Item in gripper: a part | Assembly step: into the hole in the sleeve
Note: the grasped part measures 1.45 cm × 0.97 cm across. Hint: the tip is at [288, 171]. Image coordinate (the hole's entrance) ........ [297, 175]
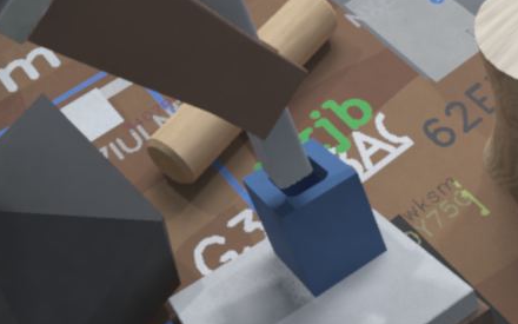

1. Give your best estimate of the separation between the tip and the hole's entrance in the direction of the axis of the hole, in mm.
8.9
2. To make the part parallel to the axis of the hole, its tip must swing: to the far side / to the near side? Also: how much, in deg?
0°
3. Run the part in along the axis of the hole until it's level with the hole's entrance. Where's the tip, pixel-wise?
[299, 198]
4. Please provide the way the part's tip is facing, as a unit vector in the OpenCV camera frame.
[0.29, 0.88, 0.38]
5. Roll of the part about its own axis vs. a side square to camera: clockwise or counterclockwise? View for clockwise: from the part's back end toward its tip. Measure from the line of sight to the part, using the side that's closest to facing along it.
Counterclockwise
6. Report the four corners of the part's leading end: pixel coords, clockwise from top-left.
[264, 169], [293, 154], [312, 172], [282, 189]
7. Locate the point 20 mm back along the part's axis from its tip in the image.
[261, 107]
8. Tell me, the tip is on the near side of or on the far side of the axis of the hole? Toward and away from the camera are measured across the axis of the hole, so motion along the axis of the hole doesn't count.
Near side
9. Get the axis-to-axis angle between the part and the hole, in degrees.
0
